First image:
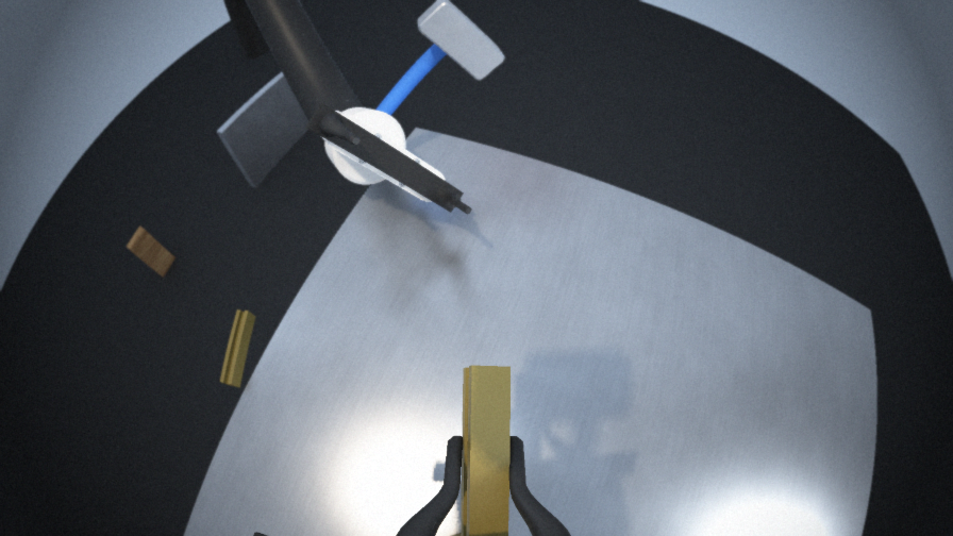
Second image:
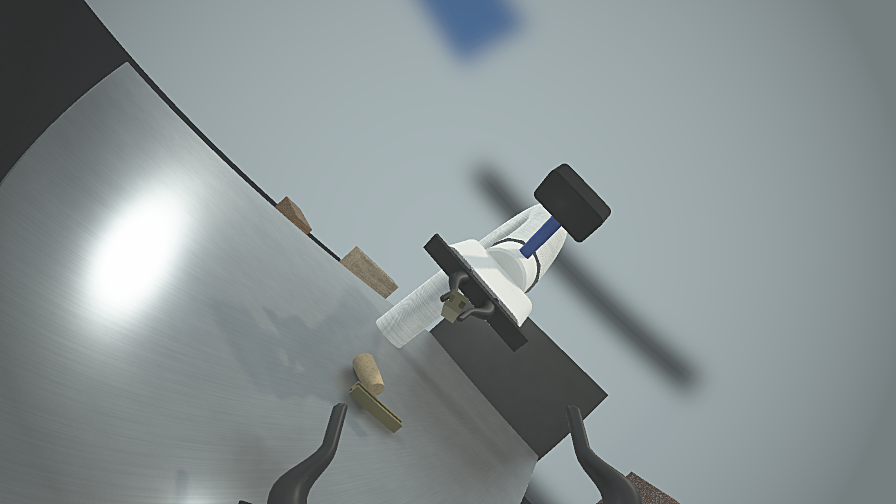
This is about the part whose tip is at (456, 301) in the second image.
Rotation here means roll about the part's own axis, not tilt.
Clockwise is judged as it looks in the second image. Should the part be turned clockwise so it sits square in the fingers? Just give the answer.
Yes
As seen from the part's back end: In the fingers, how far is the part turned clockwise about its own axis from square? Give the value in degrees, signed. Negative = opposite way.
16
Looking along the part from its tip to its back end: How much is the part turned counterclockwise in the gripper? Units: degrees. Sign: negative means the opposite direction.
16
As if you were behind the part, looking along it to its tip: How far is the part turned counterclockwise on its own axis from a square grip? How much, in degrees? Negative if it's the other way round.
-16
